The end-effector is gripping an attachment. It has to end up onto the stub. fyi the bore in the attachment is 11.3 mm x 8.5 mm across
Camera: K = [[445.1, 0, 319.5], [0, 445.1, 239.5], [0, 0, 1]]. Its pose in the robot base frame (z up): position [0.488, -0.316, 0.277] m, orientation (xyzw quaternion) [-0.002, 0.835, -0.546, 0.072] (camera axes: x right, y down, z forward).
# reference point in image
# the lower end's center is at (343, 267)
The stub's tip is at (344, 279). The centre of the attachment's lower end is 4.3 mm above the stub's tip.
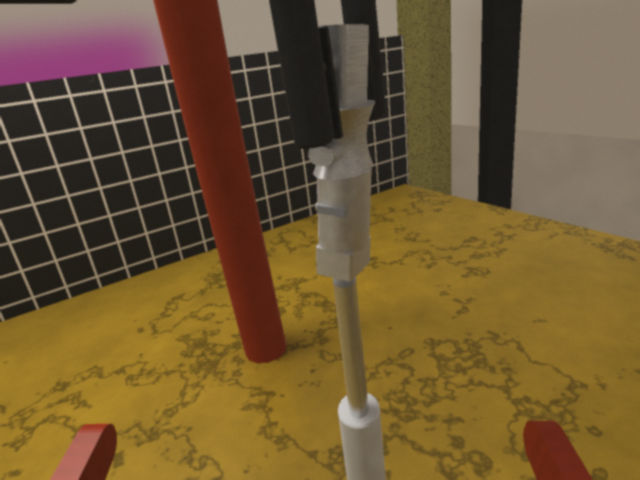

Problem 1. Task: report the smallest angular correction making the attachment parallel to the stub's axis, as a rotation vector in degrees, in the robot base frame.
[1, 6, 0]

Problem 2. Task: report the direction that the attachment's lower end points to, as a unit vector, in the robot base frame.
[0.10, -0.01, -0.99]

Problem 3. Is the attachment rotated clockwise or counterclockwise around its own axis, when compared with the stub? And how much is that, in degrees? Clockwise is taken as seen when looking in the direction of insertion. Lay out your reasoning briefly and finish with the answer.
Across its lower end, its midline runs from (326, 263) to (361, 272)
Matched to the stub, that would run from (324, 267) to (362, 268)
So it's rolled about 24° clockwise
Answer: 24° clockwise

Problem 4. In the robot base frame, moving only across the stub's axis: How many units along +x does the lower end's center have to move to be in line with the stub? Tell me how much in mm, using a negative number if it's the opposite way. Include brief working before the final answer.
Move right ≈ -0.2 mm, along [-1.00, -0.08, 0.00]
Move to the far side ≈ 0.0 mm, along [0.08, -1.00, 0.00]
x: -0.2 × -1.0 + 0.0 × 0.08 = 0.2 mm
Answer: 0.2

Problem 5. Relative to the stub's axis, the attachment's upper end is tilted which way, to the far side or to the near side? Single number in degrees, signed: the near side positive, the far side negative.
1

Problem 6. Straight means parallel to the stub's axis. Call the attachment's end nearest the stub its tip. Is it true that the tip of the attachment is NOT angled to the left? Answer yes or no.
no

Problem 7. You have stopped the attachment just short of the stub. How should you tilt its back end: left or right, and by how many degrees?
Left, 6°

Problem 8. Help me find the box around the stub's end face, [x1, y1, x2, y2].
[332, 272, 356, 287]

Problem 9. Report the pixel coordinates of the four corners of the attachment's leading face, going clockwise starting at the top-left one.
(315, 273), (337, 254), (370, 262), (351, 282)

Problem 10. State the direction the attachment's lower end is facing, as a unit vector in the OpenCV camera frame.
[0.02, 0.91, 0.42]

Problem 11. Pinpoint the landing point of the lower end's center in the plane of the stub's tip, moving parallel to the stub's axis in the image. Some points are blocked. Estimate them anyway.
(344, 279)
